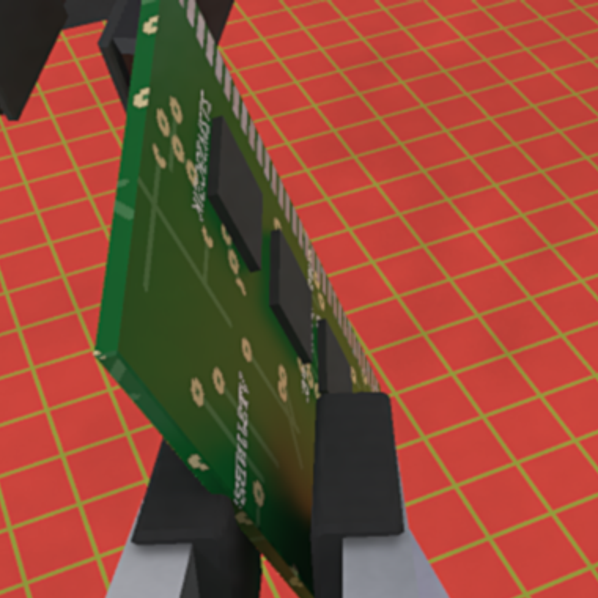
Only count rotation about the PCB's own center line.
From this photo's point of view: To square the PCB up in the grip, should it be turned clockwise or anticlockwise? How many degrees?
clockwise, 16°
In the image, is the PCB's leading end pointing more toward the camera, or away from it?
away
